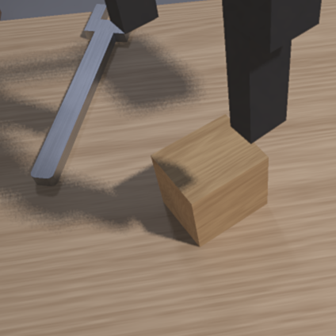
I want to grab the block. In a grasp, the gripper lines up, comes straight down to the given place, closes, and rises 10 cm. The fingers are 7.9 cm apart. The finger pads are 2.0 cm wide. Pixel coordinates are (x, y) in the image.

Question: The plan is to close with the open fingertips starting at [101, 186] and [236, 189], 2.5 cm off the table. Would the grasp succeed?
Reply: No
